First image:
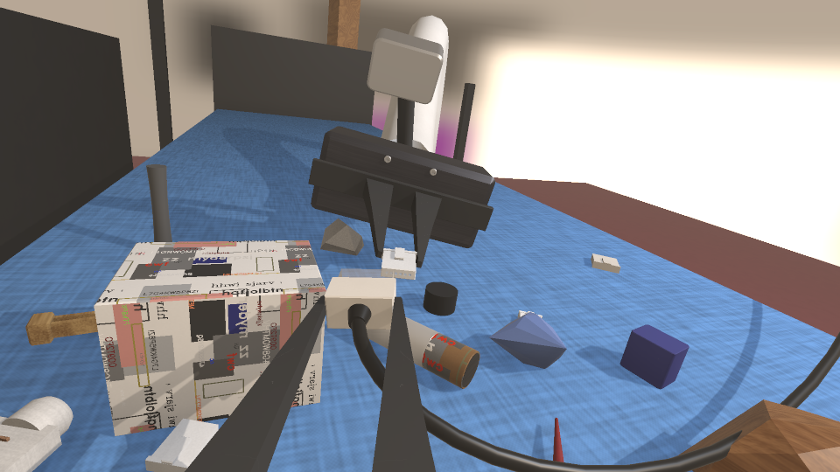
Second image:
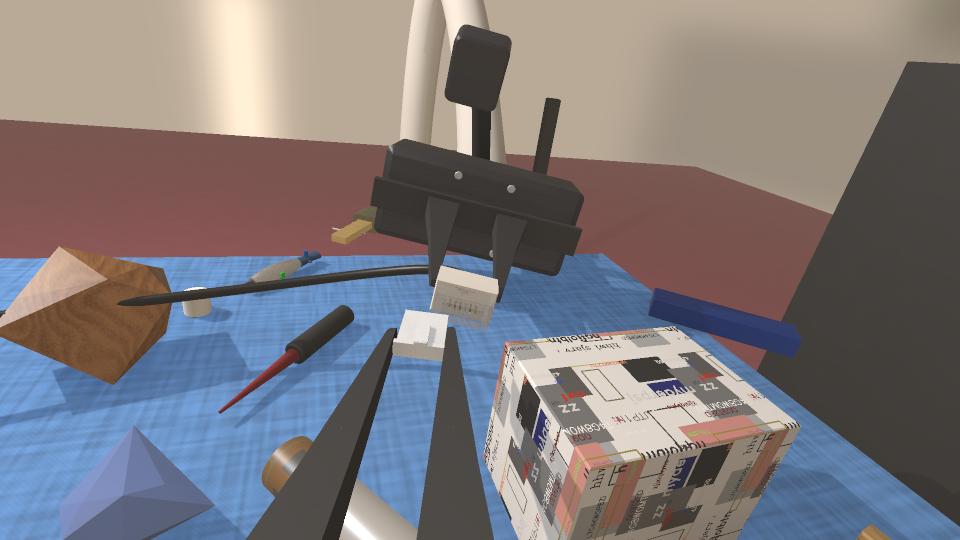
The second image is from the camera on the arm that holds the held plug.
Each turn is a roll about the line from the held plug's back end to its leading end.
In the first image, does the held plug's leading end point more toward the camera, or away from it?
toward

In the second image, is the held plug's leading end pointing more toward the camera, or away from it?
away

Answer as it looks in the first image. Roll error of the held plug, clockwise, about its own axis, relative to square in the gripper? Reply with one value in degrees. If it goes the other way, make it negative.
-9
